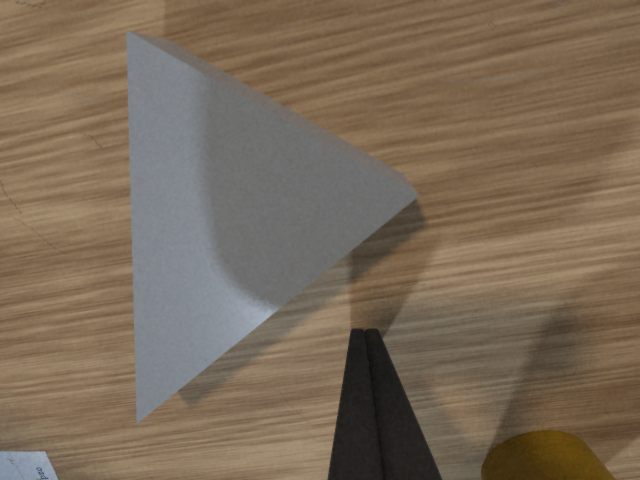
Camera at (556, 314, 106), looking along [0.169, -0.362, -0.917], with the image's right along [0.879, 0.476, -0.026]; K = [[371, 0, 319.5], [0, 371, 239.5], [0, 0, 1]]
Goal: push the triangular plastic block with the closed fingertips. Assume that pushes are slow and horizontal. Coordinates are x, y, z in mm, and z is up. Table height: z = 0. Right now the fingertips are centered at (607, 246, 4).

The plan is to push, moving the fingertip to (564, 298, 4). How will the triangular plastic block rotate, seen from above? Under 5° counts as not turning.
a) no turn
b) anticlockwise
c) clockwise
b

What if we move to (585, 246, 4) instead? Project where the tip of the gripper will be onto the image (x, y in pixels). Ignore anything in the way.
(308, 320)

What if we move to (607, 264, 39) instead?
(415, 387)
